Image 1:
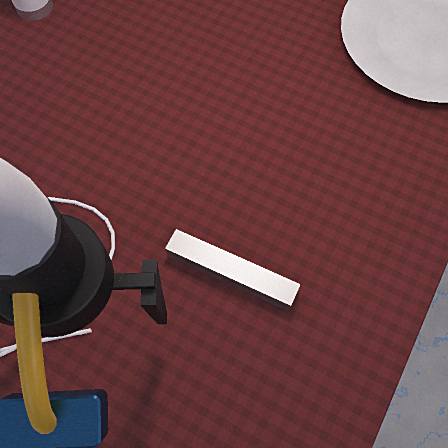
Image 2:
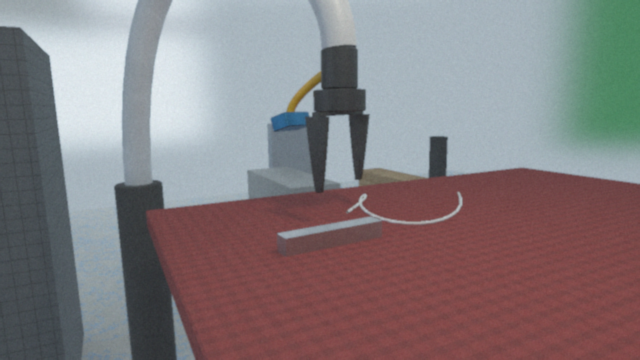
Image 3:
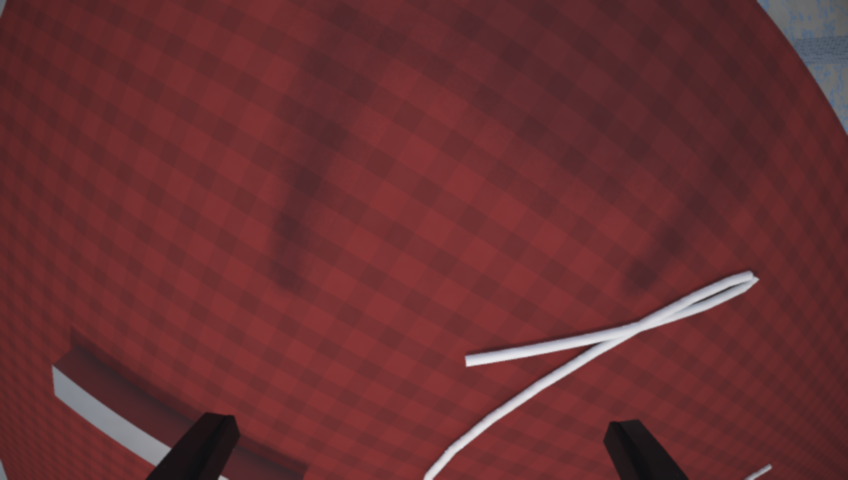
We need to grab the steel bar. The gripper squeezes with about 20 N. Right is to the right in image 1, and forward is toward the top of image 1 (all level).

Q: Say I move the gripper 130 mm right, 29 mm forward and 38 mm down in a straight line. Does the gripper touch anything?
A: Yes
